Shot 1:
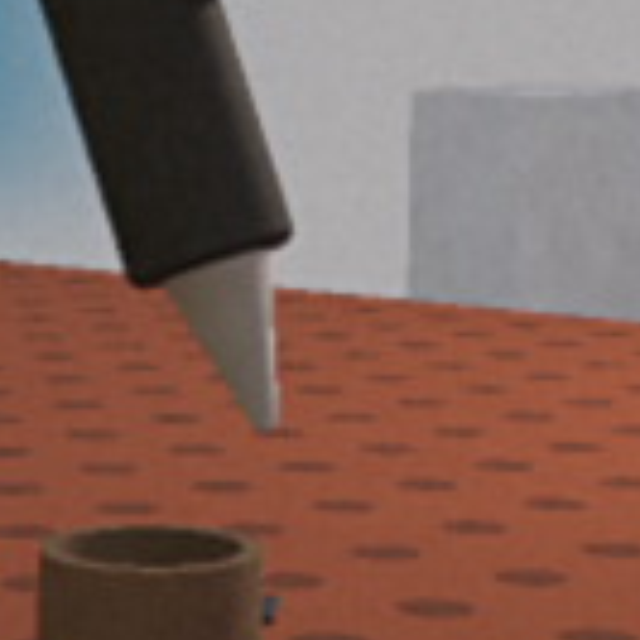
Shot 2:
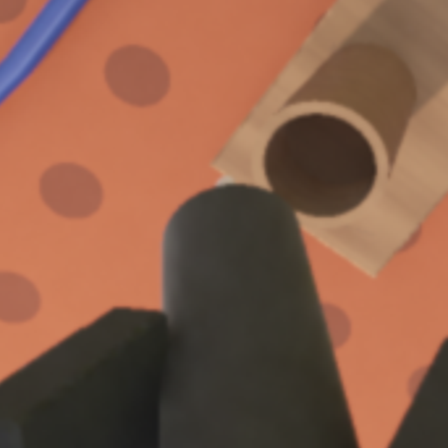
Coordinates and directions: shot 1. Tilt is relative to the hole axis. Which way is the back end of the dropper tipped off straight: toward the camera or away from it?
The back end is tipped away from the camera.
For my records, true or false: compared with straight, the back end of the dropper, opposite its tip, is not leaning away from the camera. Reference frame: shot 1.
False
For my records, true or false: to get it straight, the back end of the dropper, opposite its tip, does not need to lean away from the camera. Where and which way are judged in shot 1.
True
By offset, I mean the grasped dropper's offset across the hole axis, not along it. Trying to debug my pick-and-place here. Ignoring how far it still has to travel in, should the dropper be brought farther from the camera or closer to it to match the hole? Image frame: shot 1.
Farther
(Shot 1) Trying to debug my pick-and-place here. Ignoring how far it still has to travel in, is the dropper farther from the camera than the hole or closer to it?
Closer
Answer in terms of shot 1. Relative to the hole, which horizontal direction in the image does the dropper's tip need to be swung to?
Left
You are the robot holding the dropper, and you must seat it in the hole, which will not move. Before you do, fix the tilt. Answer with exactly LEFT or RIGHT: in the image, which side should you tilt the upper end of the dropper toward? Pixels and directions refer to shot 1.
RIGHT
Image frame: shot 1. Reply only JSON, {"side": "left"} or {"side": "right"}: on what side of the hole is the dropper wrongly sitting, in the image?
{"side": "right"}
